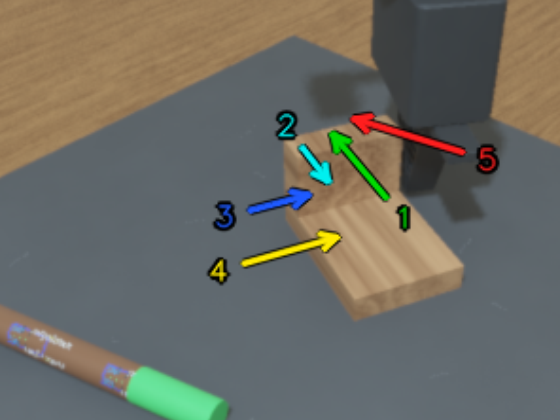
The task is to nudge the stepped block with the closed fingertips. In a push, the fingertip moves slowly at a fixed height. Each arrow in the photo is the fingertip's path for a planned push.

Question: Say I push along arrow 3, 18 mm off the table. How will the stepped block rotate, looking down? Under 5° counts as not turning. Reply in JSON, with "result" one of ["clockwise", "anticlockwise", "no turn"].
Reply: {"result": "clockwise"}

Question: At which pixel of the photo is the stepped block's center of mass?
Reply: (359, 213)

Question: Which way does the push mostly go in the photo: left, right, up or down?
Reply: right

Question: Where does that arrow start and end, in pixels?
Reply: From (250, 210) to (307, 195)
